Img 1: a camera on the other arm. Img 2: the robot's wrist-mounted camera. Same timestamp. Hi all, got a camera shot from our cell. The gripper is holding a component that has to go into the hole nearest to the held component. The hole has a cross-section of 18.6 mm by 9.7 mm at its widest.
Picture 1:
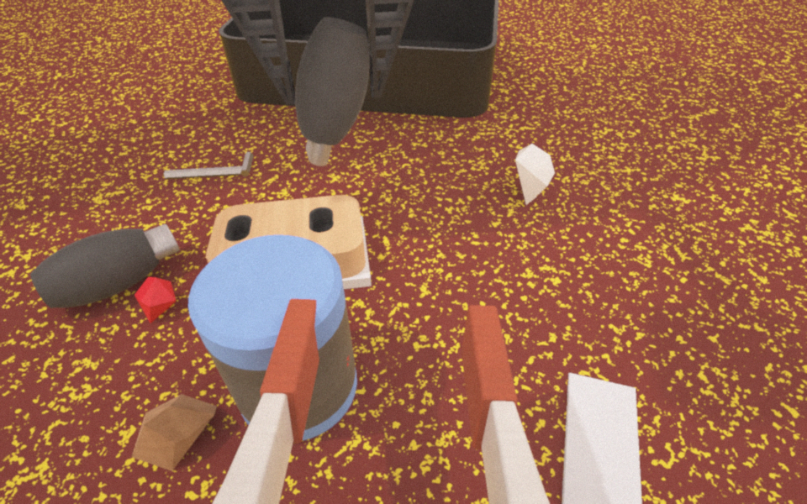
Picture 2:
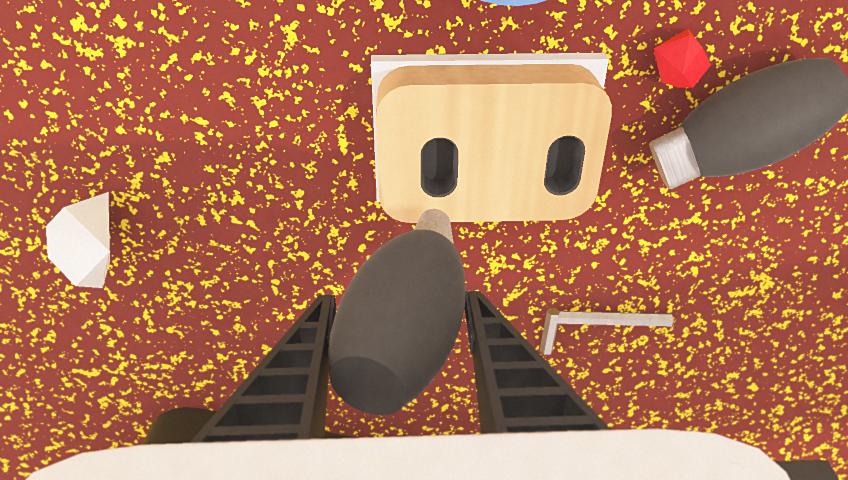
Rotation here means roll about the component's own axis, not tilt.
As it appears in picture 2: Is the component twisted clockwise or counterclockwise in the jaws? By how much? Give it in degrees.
Counterclockwise, 9°
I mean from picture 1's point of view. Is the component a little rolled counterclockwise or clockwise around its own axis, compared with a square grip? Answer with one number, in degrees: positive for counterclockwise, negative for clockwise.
9
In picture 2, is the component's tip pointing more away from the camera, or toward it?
Away
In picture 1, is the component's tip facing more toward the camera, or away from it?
Away
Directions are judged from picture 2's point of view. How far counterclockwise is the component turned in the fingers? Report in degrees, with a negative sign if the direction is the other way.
9
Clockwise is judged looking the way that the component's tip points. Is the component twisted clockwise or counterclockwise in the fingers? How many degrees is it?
Counterclockwise, 9°
